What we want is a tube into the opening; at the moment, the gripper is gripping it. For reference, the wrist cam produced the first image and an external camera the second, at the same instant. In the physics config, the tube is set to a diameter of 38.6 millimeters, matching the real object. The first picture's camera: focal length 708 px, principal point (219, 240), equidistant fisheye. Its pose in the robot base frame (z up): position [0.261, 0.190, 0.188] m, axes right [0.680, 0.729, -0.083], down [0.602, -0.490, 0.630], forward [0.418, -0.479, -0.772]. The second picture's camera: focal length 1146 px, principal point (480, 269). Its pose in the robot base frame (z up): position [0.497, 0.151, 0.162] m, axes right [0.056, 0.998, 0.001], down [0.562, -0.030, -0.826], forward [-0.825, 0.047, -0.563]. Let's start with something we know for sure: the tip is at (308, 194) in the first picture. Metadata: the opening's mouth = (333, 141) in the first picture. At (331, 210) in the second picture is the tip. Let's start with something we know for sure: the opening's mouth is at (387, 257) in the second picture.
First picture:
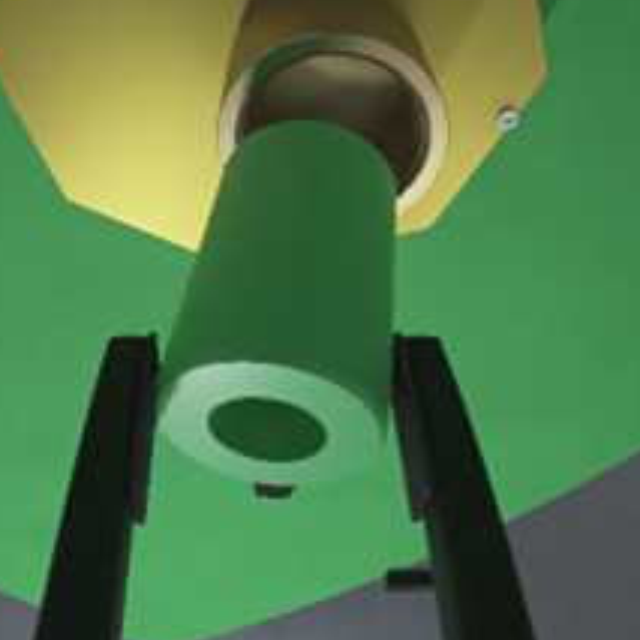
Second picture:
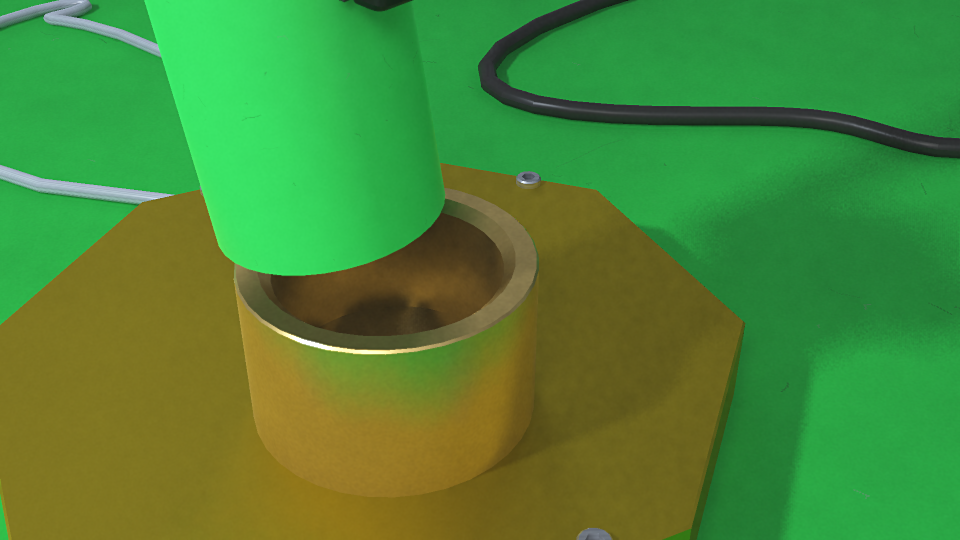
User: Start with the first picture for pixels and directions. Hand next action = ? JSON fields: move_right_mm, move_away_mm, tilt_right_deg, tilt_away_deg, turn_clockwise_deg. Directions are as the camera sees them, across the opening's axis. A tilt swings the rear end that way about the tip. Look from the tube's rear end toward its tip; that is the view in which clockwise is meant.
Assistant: {"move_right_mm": 6.3, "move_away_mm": -6.5, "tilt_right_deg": 7, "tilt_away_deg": -3, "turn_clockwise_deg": 0}
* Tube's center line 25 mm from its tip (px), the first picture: (294, 276)
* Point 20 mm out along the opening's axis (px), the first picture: (338, 193)
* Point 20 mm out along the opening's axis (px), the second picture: (382, 156)
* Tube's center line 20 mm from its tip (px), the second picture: (305, 102)
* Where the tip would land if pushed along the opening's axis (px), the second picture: (335, 264)
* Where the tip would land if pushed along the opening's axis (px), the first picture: (307, 167)

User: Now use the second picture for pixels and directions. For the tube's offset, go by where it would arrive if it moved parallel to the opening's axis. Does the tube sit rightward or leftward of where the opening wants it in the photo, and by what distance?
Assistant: Leftward, 9 mm
